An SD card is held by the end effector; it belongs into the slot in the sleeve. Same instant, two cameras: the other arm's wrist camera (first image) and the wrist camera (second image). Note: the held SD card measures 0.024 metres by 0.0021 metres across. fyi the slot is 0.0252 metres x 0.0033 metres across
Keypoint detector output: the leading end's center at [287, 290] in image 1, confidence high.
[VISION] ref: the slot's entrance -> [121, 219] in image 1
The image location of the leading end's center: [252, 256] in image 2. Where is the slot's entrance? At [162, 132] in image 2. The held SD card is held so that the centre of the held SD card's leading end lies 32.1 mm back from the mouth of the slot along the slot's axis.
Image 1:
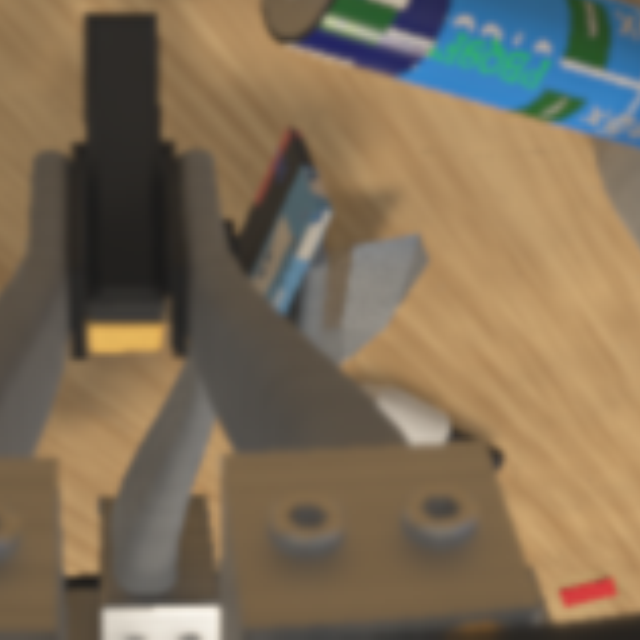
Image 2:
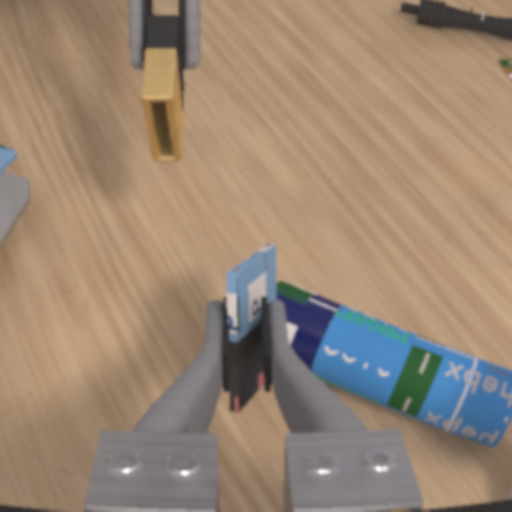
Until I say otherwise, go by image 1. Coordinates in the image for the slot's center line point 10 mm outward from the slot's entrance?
[121, 242]
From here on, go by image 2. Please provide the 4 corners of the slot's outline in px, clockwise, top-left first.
[150, 103], [165, 103], [173, 158], [160, 158]
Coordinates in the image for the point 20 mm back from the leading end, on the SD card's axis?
[253, 342]
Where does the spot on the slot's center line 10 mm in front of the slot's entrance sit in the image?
[160, 169]
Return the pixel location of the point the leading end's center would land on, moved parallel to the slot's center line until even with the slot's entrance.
[249, 129]
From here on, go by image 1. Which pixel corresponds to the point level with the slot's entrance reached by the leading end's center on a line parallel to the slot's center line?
[315, 225]
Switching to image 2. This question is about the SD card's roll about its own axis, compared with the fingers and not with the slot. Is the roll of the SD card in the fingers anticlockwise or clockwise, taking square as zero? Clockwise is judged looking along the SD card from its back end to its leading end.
anticlockwise
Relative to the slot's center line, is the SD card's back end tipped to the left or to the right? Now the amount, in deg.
right, 1.1°
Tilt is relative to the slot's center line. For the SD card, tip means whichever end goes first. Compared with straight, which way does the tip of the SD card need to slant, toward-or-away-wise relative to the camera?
Away from the camera
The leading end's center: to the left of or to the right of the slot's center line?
right
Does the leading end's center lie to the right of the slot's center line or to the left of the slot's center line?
right
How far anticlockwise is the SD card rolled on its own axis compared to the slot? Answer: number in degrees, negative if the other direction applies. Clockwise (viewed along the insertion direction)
22.7
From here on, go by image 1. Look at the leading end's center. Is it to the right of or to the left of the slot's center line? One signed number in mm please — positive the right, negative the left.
20.4
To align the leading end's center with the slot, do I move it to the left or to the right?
left
